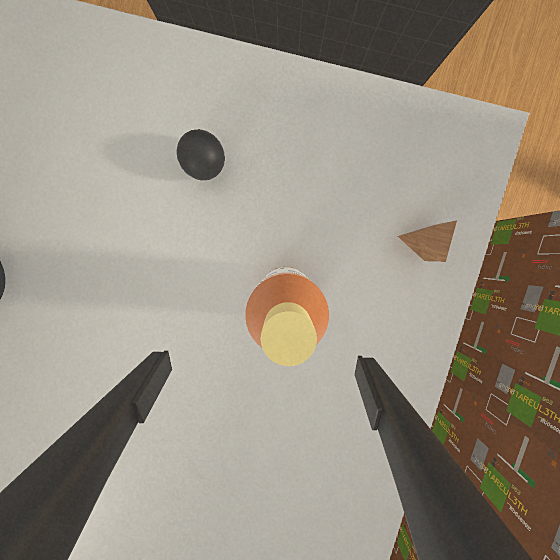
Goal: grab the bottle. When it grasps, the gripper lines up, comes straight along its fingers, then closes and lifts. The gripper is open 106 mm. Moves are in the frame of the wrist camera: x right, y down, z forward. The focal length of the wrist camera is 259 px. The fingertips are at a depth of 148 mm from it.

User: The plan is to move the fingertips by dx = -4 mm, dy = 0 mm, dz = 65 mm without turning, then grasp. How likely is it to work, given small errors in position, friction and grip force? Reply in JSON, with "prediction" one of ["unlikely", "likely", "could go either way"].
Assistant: {"prediction": "unlikely"}

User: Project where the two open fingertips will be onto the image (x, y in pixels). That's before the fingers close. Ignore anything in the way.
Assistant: (199, 335) and (328, 338)

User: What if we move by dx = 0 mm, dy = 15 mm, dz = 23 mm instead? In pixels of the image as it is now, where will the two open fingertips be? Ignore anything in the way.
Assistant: (185, 370) and (345, 375)

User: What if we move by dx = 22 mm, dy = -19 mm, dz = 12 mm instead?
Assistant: (213, 322) and (385, 327)

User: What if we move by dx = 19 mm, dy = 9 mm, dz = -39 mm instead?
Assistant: (175, 409) and (428, 416)

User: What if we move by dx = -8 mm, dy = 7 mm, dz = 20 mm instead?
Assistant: (171, 360) and (334, 365)

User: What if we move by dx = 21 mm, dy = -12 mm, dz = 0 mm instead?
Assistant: (207, 338) and (392, 343)

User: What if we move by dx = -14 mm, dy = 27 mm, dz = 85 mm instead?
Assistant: (195, 360) and (313, 363)

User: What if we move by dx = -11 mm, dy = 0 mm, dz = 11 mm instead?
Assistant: (159, 354) and (332, 359)

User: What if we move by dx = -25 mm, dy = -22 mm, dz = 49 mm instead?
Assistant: (164, 311) and (303, 315)
